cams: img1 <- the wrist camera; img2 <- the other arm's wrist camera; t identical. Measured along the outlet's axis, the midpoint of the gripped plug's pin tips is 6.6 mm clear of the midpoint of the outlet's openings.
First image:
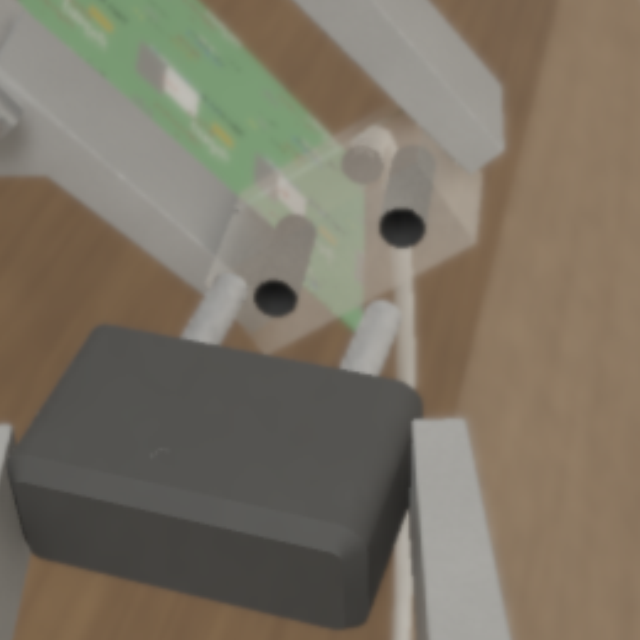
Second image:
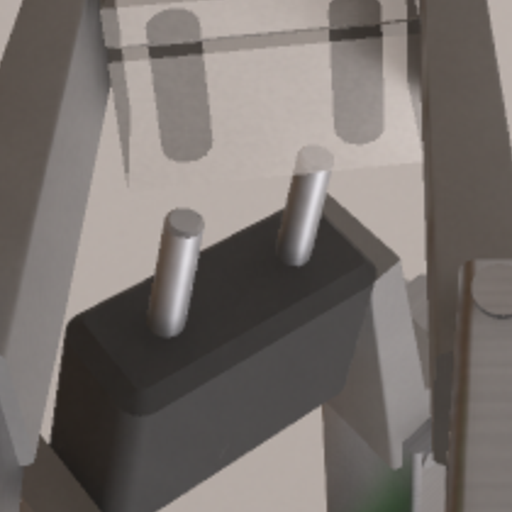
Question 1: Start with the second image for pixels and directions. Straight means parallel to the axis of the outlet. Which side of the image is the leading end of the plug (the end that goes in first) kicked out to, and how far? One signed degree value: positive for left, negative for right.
-13°
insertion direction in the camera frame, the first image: [0.15, -0.55, 0.82]
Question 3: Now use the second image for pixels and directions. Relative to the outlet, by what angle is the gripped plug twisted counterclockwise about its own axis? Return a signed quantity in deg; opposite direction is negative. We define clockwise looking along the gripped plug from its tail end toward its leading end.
-36
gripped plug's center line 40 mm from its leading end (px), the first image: [180, 549]
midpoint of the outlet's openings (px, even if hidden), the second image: [273, 135]
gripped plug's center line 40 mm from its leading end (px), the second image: [203, 416]
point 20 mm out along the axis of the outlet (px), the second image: [283, 262]
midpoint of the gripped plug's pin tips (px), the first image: [307, 298]
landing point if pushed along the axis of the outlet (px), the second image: [249, 142]
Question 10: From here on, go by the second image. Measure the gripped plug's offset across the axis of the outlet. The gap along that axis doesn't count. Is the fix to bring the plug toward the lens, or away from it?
Away from the lens, 0.7 mm.
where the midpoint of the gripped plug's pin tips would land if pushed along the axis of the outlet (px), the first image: [315, 269]
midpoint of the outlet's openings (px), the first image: [337, 264]
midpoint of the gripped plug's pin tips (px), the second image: [253, 186]
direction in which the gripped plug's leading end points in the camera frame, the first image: [0.32, -0.64, 0.70]
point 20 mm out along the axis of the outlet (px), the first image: [313, 357]
